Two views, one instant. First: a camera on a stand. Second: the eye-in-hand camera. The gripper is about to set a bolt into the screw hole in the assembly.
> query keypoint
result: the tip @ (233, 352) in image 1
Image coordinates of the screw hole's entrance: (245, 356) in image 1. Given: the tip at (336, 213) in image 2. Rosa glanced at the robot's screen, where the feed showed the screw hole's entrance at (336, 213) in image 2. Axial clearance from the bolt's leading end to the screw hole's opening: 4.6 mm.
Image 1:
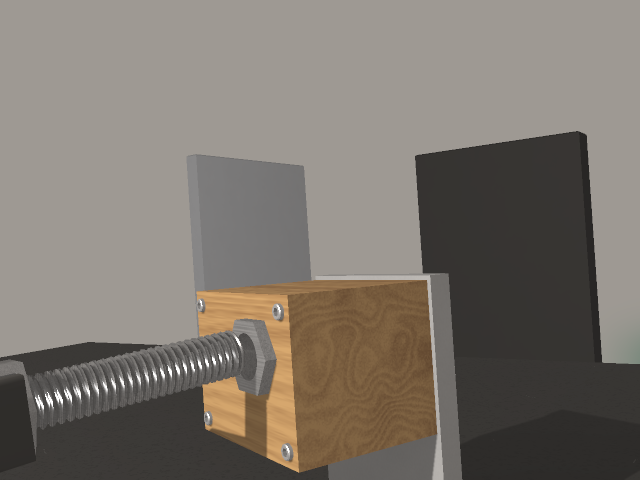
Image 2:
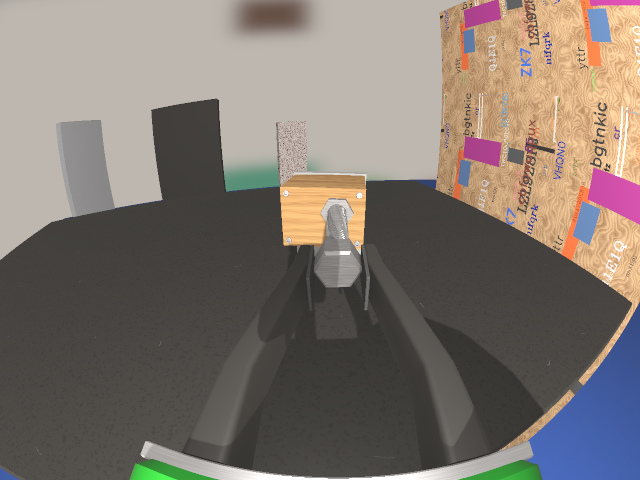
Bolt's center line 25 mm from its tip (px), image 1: (165, 369)
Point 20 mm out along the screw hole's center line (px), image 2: (334, 222)
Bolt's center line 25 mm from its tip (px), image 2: (337, 226)
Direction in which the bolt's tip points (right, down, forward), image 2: [0.05, -0.48, 0.87]
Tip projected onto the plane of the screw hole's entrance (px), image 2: (337, 211)
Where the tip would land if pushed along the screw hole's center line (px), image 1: (245, 350)

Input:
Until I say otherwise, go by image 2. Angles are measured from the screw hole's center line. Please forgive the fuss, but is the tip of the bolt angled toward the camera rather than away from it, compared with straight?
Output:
Yes

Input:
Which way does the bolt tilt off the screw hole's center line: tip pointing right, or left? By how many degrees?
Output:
6° left

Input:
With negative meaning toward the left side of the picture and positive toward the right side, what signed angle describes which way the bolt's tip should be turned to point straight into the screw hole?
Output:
+6°

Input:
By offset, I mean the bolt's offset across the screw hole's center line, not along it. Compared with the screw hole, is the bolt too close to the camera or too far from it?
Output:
Too close

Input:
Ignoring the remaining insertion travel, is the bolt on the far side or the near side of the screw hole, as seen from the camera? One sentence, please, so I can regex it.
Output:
It is on the near side.

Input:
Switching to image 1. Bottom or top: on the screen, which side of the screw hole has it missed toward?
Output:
top
